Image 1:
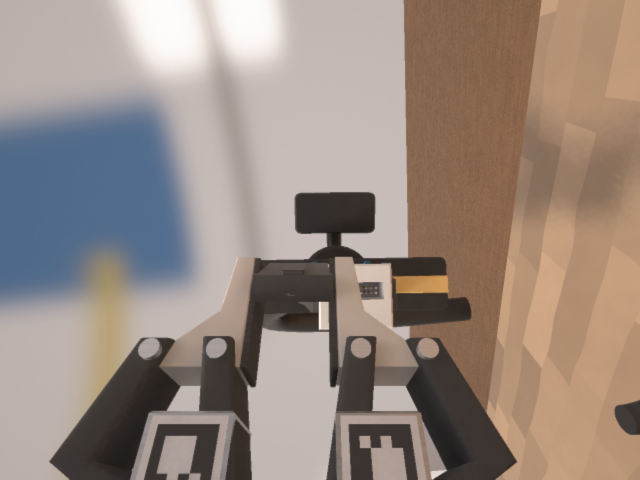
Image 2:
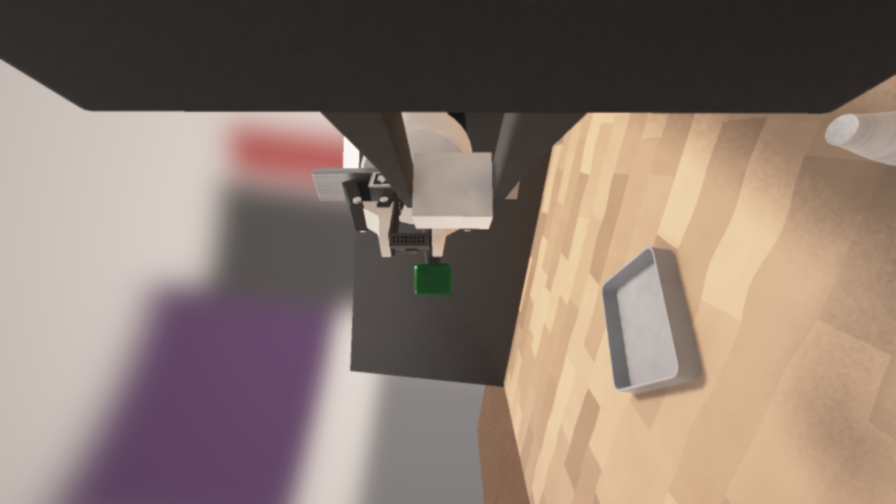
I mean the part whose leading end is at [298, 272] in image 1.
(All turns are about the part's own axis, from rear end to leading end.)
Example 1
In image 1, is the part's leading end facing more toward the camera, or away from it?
away

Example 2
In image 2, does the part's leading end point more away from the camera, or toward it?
toward
